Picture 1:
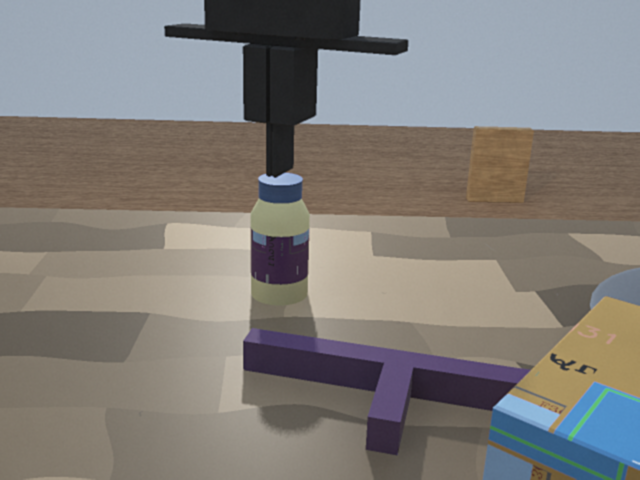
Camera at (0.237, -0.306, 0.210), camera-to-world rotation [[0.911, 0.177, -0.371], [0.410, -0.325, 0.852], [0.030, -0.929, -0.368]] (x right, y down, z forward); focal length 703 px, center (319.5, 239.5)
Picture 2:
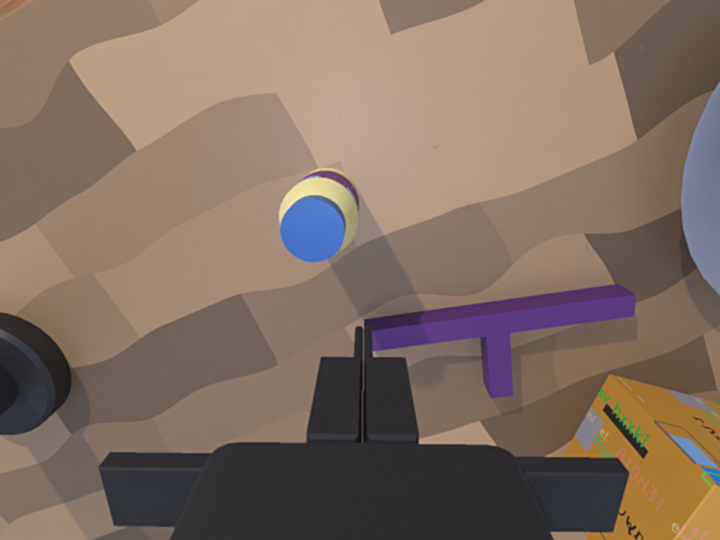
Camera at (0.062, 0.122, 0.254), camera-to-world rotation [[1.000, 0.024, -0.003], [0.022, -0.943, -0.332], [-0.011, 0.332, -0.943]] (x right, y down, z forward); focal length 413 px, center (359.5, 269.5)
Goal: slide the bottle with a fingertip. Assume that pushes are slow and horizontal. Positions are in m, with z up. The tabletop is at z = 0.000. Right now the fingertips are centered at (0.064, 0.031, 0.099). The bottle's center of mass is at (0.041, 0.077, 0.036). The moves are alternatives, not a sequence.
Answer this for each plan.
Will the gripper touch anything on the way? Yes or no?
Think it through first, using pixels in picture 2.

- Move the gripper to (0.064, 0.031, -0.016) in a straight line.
Path of the gripper's tip: (363, 349) to (363, 263)
Height above the table: 0.099 m to -0.016 m
After 0.100 m, a finger hits the table at (366, 255).
Answer: Yes

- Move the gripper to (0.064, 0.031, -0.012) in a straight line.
Path of the gripper's tip: (363, 349) to (363, 265)
Height above the table: 0.099 m to -0.012 m
After 0.101 m, a finger hits the table at (366, 255).
Answer: Yes

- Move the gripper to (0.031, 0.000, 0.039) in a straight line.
Path of the gripper's tip: (363, 349) to (306, 342)
Height above the table: 0.099 m to 0.039 m
Nothing is in the way.
Answer: No

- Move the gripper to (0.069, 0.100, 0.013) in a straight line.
Path of the gripper's tip: (363, 349) to (375, 165)
Height above the table: 0.099 m to 0.013 m
After 0.061 m, a finger hits the bottle at (344, 232).
Answer: Yes
